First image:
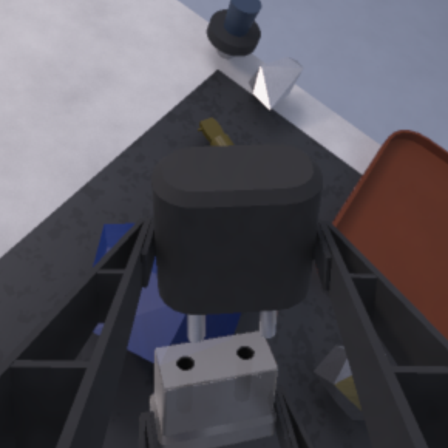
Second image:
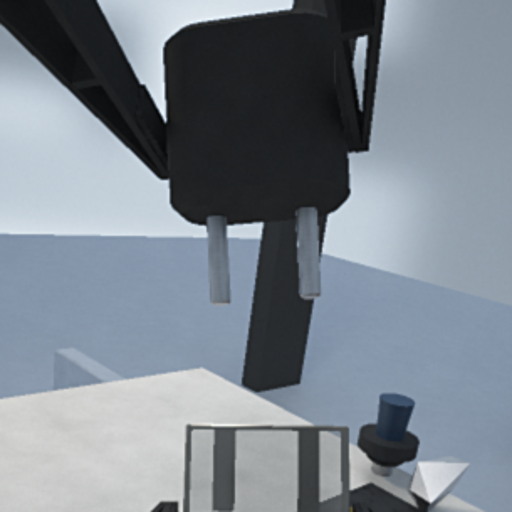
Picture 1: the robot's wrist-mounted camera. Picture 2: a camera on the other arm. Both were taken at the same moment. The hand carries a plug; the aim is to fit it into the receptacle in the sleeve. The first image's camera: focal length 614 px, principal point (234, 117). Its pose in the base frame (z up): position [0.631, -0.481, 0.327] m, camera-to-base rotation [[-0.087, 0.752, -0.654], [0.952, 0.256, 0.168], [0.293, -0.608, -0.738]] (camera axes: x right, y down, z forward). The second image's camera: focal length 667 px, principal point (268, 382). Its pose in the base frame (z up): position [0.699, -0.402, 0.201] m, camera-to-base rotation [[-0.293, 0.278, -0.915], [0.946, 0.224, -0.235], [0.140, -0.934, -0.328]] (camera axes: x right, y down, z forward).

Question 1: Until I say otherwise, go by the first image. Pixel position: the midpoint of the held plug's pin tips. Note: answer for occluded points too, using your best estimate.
(231, 334)
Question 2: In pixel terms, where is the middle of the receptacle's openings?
(216, 357)
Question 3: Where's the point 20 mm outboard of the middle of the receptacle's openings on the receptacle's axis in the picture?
(219, 307)
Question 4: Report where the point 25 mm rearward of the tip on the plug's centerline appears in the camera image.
(234, 267)
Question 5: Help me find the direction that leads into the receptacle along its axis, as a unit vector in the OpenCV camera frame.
[-0.06, 0.91, 0.42]
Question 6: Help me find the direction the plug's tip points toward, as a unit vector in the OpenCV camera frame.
[-0.03, 0.85, 0.53]
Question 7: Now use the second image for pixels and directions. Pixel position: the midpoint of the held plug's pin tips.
(265, 300)
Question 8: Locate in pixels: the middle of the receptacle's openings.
(267, 427)
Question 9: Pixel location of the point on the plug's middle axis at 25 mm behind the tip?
(259, 181)
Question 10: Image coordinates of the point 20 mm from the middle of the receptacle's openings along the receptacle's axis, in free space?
(268, 340)
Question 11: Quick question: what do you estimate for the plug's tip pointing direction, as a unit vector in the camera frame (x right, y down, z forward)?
[0.05, 1.00, -0.03]
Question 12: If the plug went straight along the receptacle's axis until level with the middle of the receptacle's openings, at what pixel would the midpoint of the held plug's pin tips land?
(263, 421)
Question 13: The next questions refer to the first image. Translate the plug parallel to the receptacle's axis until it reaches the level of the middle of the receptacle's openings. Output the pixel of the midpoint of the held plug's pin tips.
(226, 401)
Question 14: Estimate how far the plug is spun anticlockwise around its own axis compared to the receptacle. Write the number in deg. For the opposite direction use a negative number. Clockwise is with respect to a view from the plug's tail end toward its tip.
-10.1
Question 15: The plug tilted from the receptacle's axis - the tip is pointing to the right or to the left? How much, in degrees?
1.6 degrees right
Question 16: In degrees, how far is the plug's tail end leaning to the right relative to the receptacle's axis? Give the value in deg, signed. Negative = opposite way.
-1.6
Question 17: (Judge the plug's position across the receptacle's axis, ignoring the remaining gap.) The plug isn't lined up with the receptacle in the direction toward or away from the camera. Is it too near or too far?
Too near
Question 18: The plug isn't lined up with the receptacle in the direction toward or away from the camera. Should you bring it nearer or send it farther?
Farther
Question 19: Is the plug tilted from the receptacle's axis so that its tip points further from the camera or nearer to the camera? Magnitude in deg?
7.4 degrees further
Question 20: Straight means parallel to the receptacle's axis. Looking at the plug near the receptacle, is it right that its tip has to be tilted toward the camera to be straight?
Yes
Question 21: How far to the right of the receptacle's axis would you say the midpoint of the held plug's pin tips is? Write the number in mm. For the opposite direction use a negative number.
4.1
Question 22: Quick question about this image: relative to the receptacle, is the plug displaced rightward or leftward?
It's displaced rightward.
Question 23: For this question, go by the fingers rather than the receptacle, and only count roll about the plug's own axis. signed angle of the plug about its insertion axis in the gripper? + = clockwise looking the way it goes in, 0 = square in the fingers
-5.4°
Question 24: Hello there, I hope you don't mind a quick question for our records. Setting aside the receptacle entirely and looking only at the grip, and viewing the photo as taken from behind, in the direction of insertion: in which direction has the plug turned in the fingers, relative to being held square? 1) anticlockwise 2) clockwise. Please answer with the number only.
1
